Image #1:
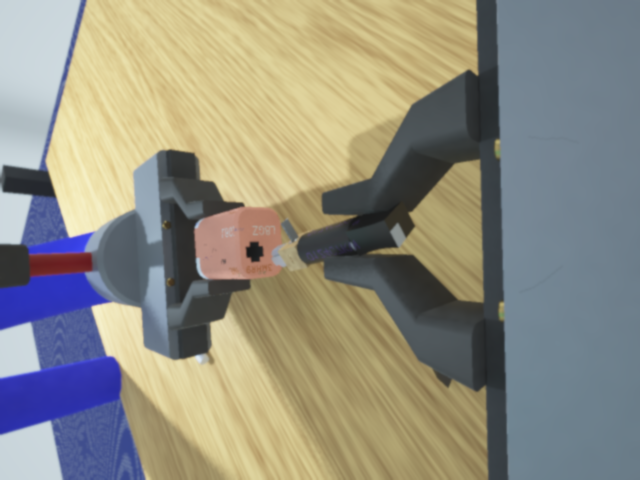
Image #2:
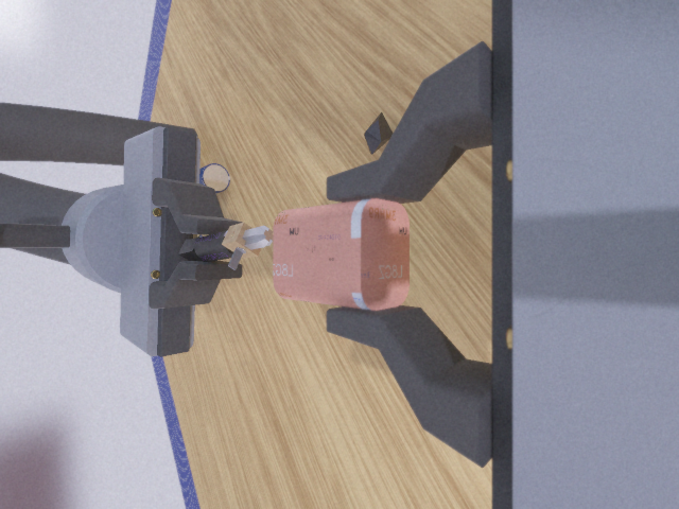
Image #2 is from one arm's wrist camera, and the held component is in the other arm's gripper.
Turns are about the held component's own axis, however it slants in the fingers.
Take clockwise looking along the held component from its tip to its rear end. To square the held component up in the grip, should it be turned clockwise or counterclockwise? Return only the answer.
Counterclockwise

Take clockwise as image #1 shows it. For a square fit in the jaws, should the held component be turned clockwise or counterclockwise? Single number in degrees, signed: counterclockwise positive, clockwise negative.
-30

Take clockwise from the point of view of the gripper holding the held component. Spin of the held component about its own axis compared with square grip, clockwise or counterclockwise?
Counterclockwise
